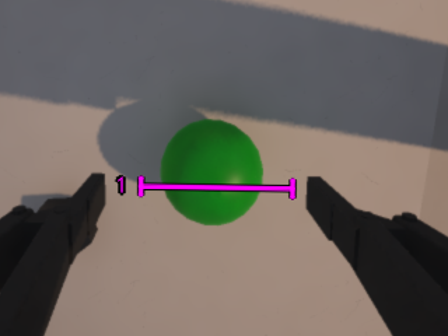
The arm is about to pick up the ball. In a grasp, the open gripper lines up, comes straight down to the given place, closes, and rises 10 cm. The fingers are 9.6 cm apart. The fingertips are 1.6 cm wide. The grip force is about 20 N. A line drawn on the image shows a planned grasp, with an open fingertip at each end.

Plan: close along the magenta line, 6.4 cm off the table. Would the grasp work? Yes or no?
No
